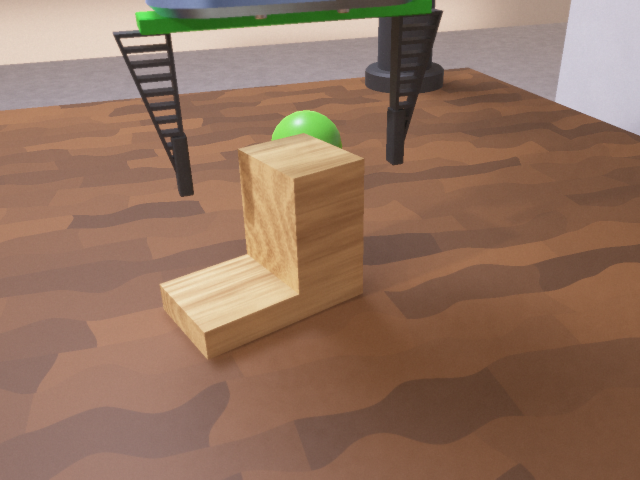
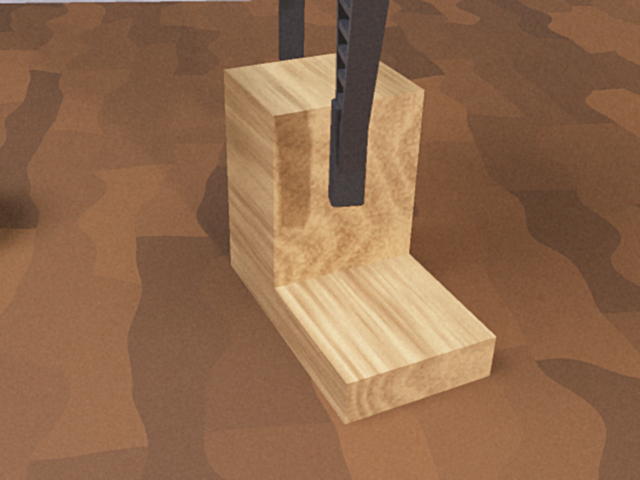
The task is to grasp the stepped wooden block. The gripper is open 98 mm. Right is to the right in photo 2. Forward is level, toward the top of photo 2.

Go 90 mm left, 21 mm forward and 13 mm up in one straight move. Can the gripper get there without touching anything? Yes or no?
Yes
